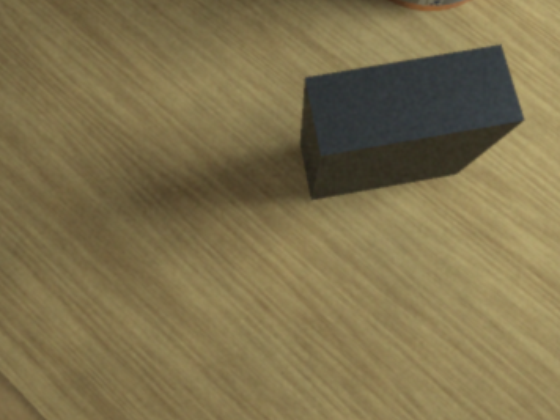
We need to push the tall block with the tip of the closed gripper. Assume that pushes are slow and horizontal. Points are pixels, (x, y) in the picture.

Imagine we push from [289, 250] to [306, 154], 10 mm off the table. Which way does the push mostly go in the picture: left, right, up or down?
up

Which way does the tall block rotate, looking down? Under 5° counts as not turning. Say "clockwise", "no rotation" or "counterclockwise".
clockwise
